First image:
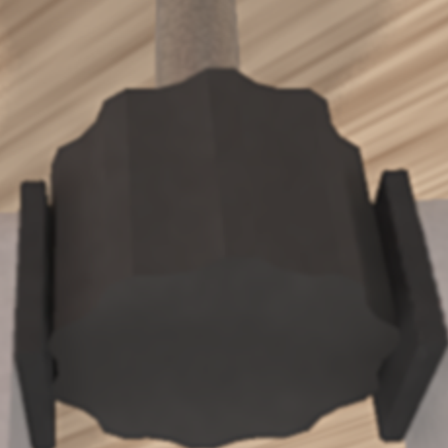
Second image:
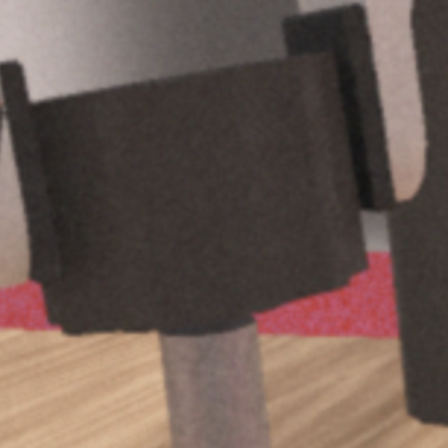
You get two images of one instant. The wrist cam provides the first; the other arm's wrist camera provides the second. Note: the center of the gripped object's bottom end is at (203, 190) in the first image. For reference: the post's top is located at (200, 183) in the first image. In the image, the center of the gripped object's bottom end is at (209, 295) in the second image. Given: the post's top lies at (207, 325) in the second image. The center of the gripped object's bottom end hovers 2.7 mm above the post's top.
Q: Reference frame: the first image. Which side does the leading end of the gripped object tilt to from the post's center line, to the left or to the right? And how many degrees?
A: 3° left
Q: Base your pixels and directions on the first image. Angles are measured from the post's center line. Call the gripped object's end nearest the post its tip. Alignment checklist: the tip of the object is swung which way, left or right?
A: left
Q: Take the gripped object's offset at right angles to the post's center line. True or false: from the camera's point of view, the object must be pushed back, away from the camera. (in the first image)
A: True
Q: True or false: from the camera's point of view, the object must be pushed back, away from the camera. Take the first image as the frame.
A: True
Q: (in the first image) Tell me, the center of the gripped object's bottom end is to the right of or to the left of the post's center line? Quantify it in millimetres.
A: 0.2 mm right
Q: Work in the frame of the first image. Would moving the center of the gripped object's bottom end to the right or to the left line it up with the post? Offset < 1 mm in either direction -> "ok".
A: ok
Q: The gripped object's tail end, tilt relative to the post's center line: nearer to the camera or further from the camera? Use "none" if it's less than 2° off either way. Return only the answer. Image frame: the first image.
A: Further
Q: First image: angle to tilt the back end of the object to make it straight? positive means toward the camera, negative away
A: +2°
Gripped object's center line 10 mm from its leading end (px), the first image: (212, 289)
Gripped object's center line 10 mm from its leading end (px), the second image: (186, 169)
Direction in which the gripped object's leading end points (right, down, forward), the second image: [0.17, 0.98, 0.13]
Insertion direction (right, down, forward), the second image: [0.11, 0.98, 0.15]
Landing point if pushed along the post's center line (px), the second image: (214, 329)
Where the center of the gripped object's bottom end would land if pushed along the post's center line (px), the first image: (202, 166)
